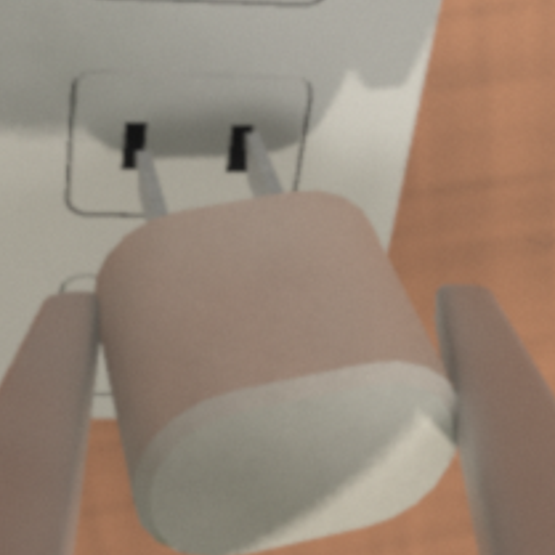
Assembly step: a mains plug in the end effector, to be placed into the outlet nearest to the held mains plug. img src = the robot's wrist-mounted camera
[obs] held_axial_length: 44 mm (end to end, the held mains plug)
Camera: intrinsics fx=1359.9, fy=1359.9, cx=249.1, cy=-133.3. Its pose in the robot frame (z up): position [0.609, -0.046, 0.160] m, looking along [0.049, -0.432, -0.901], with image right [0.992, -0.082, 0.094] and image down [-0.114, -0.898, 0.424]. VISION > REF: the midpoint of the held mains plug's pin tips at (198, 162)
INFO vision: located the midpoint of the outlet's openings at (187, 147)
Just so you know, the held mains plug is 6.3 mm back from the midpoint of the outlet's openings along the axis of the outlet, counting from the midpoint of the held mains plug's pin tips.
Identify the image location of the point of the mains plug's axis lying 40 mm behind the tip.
(292, 434)
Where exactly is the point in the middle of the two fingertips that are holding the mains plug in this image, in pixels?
(268, 310)
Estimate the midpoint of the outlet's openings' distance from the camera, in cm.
16.7 cm
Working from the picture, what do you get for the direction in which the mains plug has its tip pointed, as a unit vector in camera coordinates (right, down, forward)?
[-0.24, -0.41, 0.88]
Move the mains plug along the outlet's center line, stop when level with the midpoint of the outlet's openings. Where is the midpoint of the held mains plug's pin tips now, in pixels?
(195, 126)
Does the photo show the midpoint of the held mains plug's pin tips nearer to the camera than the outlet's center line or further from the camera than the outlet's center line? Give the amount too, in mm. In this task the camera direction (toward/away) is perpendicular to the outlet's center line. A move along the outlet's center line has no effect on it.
nearer, 3.2 mm
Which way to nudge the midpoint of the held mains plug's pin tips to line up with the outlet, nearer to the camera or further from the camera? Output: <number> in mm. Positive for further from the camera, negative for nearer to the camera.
3.2
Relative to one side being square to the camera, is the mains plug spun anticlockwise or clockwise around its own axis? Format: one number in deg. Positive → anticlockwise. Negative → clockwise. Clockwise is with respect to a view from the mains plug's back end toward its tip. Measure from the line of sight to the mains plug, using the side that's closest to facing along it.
-14
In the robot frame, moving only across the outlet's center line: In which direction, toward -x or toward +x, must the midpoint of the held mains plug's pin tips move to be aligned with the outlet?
-x
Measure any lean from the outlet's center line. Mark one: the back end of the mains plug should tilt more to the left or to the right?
left
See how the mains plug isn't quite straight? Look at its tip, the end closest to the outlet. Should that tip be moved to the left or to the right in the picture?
Right
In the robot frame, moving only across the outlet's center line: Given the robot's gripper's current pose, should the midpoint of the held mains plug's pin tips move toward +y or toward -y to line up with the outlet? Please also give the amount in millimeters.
-y, 3.2 mm
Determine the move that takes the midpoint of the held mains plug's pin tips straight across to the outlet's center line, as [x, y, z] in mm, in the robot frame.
[-1.3, -3.2, -0.3]
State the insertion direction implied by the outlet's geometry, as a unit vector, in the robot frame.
[0.01, 0.08, -1.00]
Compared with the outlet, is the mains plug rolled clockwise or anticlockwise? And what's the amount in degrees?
anticlockwise, 6°
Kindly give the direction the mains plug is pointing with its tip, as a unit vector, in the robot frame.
[-0.15, 0.01, -0.99]
